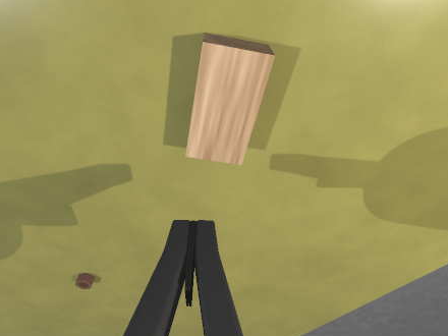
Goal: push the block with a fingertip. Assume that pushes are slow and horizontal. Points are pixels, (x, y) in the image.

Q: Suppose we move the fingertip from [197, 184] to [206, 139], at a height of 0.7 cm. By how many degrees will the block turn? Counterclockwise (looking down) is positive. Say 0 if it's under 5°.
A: 0
